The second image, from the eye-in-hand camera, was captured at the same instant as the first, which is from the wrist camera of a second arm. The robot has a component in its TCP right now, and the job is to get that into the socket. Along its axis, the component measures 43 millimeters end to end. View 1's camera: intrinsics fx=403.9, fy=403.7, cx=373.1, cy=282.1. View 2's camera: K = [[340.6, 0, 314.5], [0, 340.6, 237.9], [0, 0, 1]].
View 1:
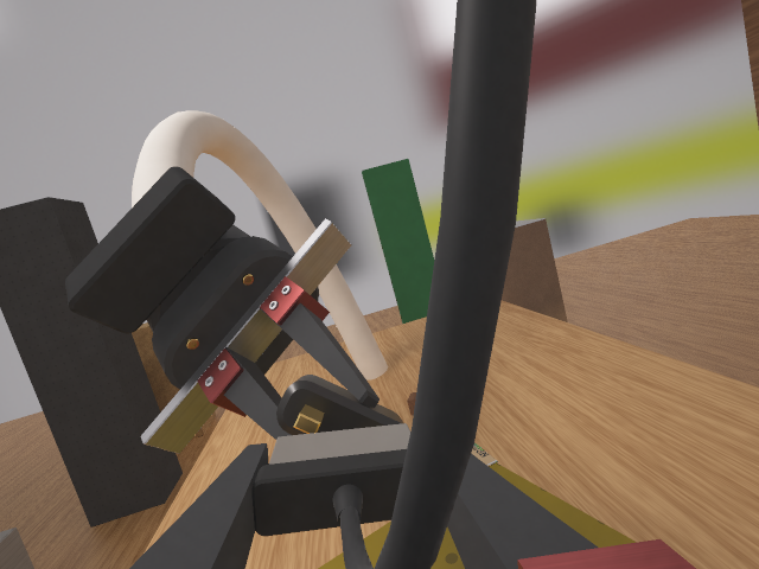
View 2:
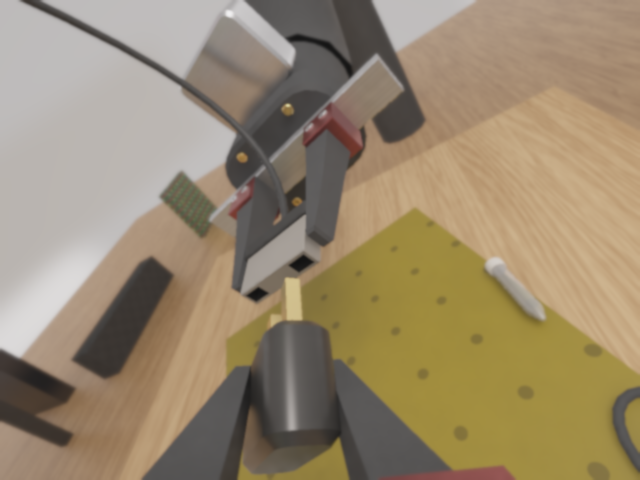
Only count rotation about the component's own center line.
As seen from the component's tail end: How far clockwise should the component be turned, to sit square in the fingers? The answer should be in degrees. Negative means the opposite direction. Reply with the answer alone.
-13.7
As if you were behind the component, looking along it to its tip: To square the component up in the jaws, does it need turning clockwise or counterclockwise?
counterclockwise
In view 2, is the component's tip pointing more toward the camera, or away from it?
away
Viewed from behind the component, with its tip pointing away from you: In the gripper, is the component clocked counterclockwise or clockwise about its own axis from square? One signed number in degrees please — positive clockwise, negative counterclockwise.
13.7
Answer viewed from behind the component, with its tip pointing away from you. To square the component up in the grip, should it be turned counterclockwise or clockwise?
counterclockwise
